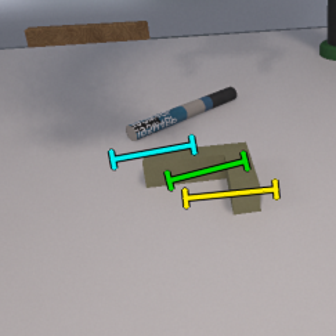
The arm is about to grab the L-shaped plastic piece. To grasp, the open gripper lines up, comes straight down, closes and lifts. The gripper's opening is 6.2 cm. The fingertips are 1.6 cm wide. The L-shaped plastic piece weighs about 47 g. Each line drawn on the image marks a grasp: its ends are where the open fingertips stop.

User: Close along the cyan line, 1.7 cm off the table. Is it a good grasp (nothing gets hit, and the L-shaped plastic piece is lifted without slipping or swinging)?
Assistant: No.
